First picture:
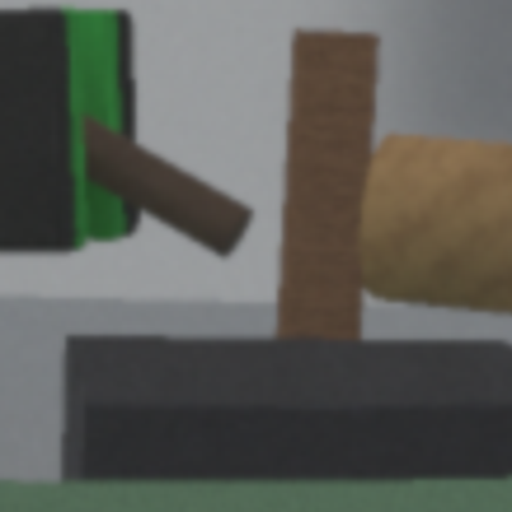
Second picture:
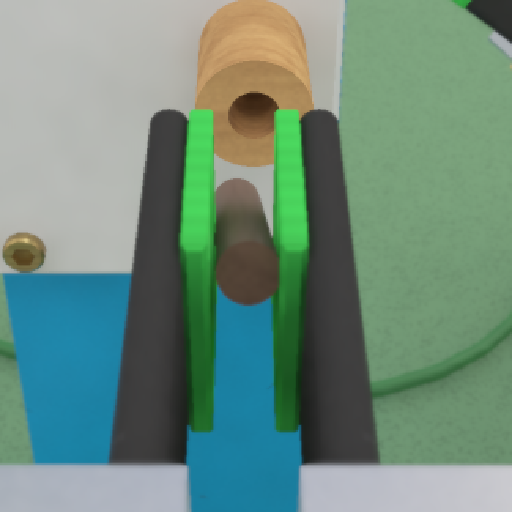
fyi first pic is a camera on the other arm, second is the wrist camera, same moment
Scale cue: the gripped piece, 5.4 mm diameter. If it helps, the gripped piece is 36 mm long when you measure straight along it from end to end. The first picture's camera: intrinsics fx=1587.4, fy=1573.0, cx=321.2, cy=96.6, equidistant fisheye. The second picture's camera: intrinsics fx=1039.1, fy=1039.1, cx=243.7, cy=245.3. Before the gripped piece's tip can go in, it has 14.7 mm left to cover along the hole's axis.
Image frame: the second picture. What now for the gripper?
Swing the gripped piece's rear end 23° away from the camera, pivoting on its tip. Shift the gripped piece 2.3 mm right and 3.2 mm towards the camera. Then guide it straight in.
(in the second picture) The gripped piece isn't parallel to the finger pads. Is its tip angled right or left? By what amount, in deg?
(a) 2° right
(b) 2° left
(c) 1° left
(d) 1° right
b
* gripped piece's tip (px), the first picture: [237, 233]
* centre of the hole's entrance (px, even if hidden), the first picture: [385, 216]
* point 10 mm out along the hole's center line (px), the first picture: [278, 206]
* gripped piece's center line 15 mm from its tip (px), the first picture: [105, 157]
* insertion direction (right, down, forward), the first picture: [0.95, 0.07, -0.31]
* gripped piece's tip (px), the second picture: [236, 201]
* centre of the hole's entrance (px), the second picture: [254, 115]
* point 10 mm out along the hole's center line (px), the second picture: [255, 155]
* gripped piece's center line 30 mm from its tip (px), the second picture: [245, 256]
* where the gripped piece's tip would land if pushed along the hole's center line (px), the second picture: [236, 138]
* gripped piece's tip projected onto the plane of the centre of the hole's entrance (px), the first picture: [389, 249]
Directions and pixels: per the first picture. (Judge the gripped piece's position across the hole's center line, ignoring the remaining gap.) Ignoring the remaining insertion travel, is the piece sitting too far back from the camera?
Yes.
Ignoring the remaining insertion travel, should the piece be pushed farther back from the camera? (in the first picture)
No.
